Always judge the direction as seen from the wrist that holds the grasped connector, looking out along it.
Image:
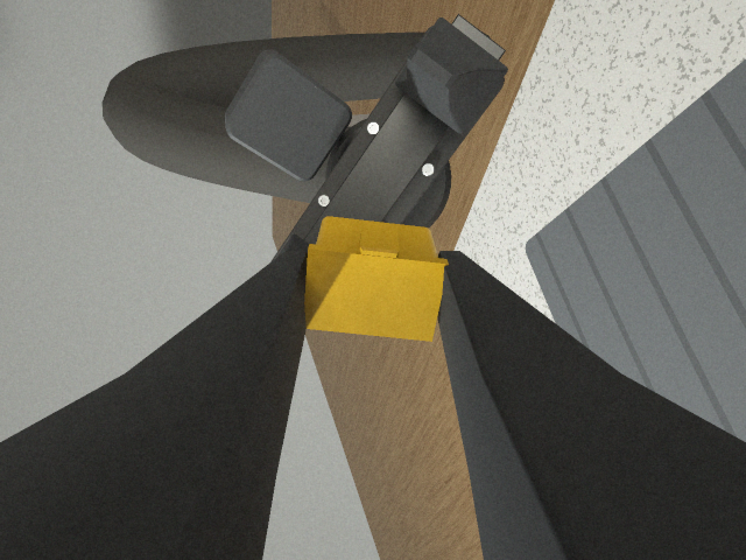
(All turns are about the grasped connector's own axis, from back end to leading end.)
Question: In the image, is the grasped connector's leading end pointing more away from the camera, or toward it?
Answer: away
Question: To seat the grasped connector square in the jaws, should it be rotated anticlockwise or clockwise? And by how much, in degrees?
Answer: anticlockwise, 7°
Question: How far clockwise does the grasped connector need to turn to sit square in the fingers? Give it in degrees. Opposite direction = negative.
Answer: -7
